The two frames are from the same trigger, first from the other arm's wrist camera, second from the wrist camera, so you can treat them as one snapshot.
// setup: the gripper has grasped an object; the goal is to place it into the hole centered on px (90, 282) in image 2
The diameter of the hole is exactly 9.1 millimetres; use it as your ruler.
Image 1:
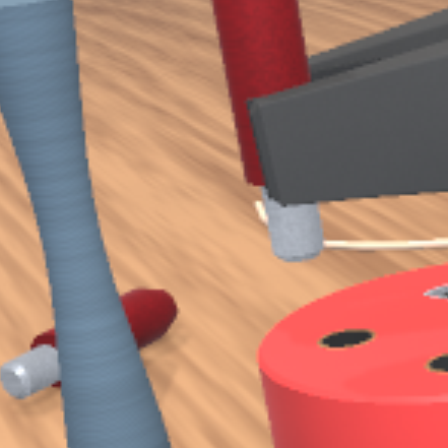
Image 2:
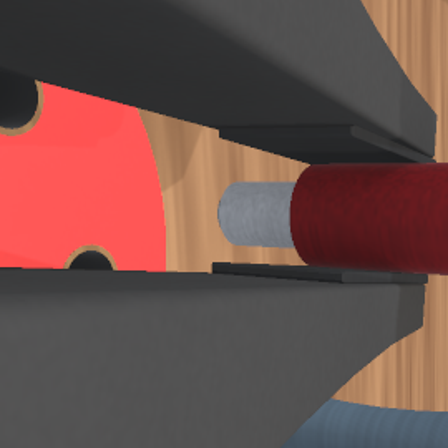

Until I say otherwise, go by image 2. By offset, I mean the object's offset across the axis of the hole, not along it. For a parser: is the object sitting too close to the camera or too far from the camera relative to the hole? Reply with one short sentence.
It is too far from the camera.
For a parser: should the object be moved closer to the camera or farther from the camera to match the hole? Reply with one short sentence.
It should be moved closer to the camera.
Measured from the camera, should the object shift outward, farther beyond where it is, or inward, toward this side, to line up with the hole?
Inward
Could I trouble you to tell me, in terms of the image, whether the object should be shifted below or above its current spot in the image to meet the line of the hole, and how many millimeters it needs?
Below, 10.9 mm
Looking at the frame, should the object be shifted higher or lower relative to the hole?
Lower
